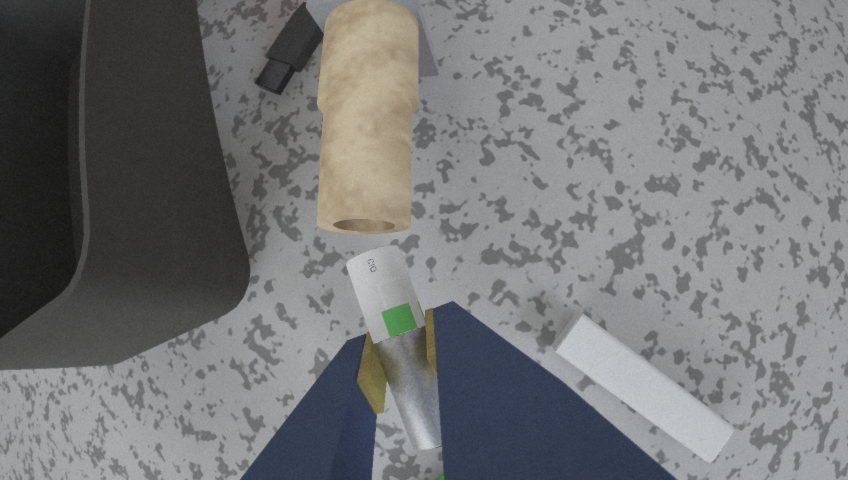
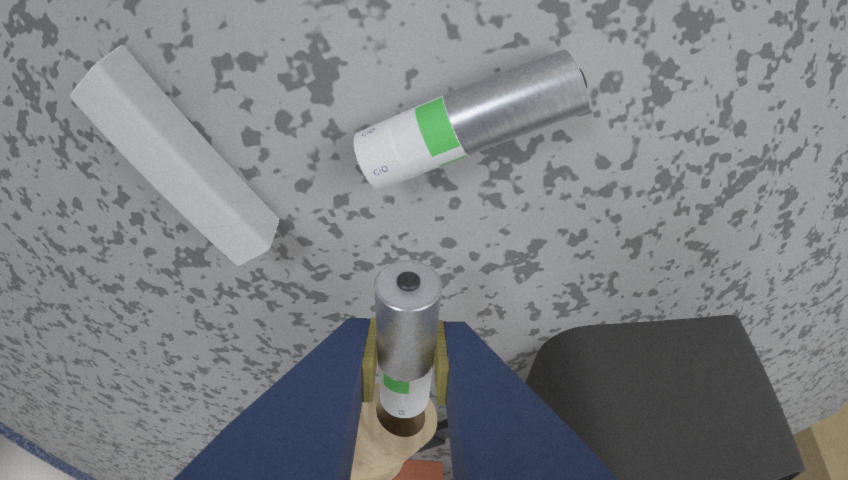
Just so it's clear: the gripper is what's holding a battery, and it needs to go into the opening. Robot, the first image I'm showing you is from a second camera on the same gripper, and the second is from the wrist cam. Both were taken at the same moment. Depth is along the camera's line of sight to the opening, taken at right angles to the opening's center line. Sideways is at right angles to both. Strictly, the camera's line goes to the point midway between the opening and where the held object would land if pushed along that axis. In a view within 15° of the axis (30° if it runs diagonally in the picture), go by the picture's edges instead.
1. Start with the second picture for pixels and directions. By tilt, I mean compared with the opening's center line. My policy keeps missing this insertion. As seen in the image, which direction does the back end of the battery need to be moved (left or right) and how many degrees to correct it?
Right, 17 degrees

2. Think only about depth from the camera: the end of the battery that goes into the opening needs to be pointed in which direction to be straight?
Toward the camera

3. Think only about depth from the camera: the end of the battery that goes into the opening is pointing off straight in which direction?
Away from the camera

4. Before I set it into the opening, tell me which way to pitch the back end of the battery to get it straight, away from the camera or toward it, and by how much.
Away from the camera by 12°

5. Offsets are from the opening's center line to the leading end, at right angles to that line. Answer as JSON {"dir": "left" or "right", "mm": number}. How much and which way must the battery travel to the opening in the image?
{"dir": "right", "mm": 2}
